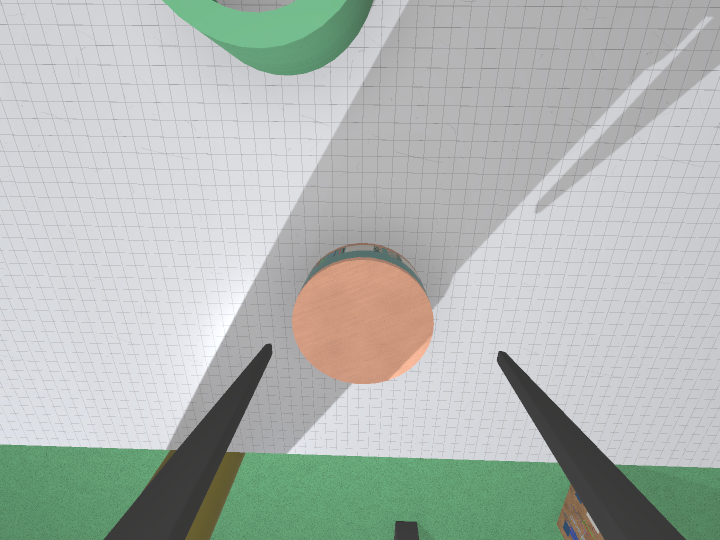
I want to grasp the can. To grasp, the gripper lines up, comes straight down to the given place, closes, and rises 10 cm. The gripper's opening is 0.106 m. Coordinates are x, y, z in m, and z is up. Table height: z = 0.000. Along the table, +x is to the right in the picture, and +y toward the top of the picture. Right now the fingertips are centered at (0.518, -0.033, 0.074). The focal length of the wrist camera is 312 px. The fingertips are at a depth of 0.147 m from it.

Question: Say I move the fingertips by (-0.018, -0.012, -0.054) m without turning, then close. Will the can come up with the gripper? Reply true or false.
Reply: true

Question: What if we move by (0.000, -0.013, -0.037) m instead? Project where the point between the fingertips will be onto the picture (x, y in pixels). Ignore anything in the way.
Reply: (380, 333)

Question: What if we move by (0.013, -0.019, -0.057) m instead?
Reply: (398, 325)
